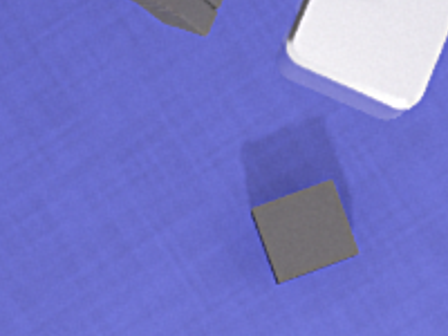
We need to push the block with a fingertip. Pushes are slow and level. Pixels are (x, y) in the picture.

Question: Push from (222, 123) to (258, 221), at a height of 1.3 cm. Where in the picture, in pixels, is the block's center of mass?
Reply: (304, 232)

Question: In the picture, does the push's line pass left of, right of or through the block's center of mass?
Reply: Left of it

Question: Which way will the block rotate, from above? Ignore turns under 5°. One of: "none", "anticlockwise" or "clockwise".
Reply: anticlockwise
